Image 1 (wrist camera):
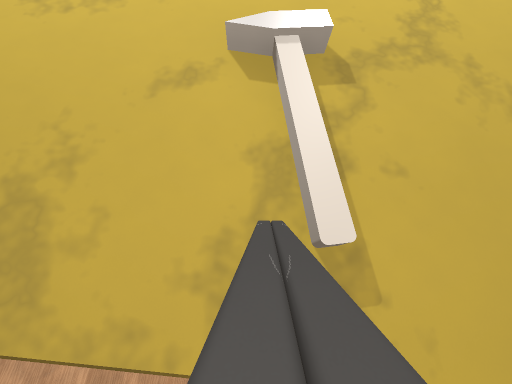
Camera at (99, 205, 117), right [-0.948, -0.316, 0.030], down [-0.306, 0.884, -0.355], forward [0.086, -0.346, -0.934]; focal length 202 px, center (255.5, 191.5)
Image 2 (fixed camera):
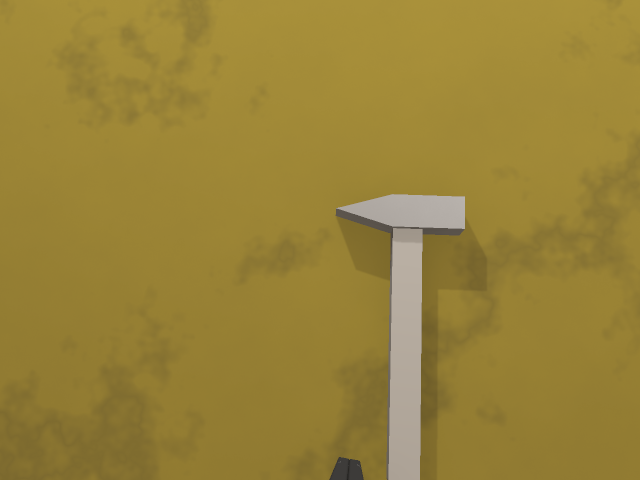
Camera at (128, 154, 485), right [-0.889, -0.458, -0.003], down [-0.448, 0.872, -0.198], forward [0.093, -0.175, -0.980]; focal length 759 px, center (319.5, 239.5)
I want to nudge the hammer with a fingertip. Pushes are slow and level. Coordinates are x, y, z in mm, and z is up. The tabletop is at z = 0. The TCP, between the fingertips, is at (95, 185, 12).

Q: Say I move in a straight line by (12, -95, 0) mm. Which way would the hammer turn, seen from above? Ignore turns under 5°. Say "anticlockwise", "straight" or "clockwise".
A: anticlockwise

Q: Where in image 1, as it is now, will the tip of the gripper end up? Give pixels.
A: (293, 92)

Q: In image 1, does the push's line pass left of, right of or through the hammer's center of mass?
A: Right of it
